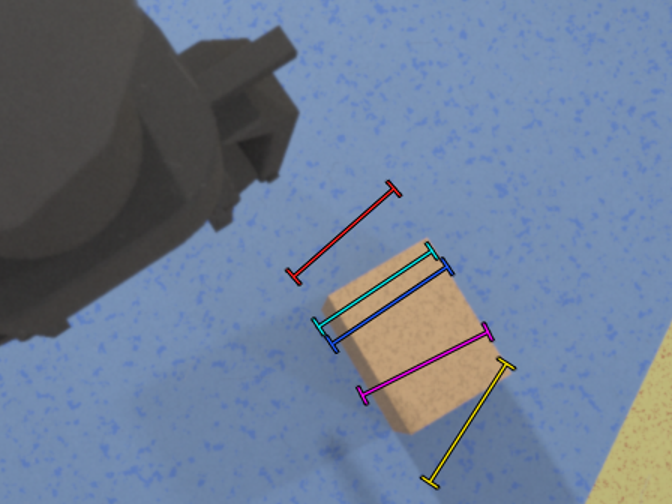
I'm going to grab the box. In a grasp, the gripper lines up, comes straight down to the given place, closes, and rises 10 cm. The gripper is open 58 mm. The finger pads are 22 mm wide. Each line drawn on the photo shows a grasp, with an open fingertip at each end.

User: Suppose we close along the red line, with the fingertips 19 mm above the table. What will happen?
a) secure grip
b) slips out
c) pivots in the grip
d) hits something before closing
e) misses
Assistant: e
